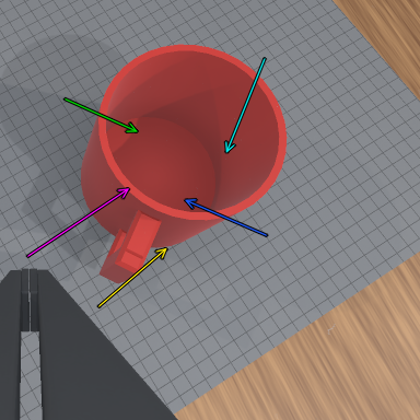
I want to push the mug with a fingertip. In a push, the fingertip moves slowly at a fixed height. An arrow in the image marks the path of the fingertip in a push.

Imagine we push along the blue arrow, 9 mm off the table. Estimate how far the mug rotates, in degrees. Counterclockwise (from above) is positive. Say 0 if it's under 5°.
0
